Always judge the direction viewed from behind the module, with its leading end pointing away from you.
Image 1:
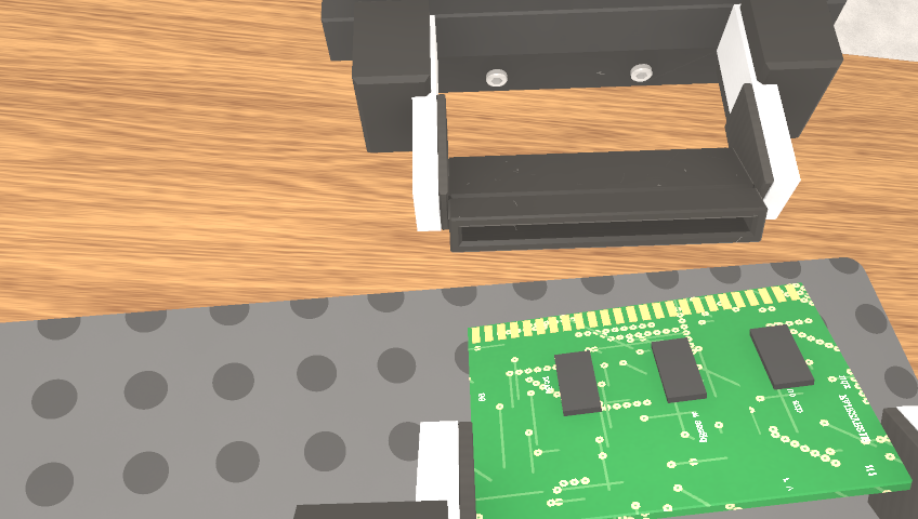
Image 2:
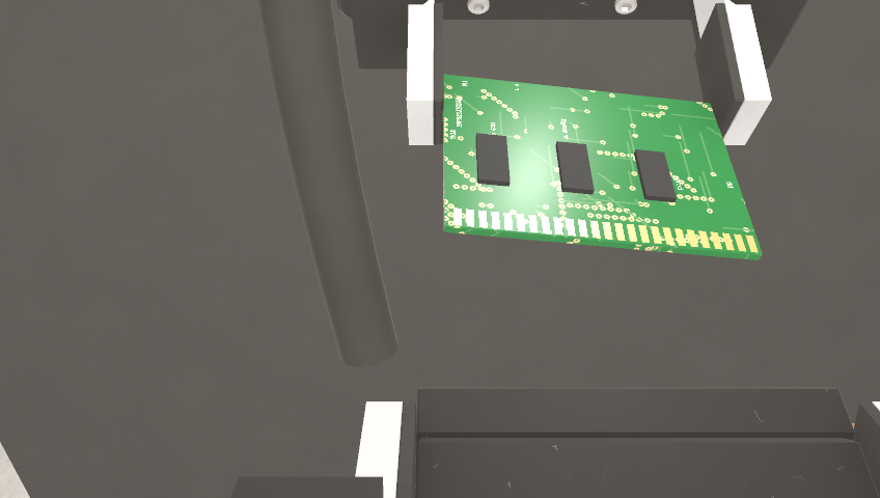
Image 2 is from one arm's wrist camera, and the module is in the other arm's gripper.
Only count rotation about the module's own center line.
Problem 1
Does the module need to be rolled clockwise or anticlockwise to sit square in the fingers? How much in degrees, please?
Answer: clockwise, 8°
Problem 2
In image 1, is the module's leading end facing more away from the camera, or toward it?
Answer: away
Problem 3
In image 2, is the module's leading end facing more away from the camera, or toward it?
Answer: toward
